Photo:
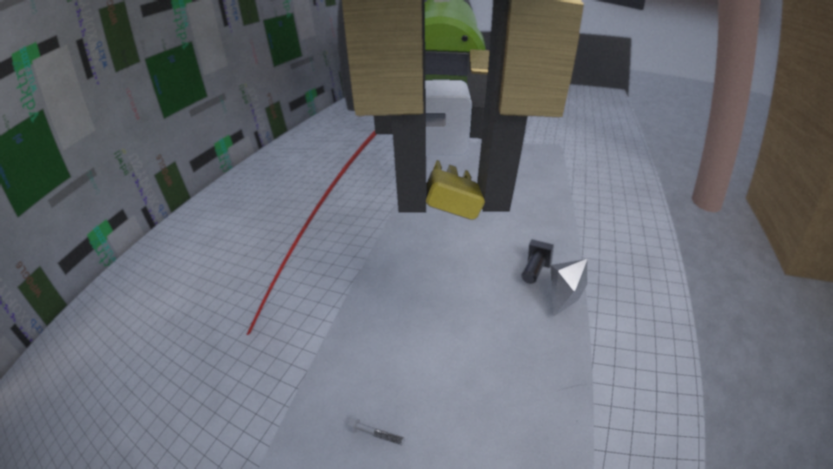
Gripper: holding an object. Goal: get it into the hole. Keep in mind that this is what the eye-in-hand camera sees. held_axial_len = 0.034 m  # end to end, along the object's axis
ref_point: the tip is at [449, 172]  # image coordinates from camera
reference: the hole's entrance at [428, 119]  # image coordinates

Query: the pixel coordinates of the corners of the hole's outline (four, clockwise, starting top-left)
[410, 113], [446, 112], [446, 126], [410, 127]
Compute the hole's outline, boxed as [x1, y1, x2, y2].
[410, 112, 446, 127]
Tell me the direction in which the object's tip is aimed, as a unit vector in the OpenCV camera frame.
[0.01, -0.49, 0.87]
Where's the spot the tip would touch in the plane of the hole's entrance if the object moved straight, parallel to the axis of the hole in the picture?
[445, 137]
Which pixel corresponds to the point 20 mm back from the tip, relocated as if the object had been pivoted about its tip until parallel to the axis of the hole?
[452, 201]
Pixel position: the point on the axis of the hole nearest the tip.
[430, 153]
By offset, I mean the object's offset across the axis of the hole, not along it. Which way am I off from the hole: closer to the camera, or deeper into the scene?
Deeper into the scene.
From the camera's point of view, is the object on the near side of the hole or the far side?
The far side.
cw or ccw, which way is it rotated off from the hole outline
cw
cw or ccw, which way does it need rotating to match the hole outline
ccw
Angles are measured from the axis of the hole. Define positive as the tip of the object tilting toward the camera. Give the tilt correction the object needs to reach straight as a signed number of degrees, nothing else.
17.6
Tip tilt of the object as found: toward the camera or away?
As found, the tip is tilted 17.6° away from the camera.
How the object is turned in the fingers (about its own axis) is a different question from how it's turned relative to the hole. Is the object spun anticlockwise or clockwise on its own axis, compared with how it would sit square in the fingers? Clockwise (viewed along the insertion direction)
clockwise
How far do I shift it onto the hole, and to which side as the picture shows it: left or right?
8.2 mm to the left
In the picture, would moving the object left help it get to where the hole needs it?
Yes
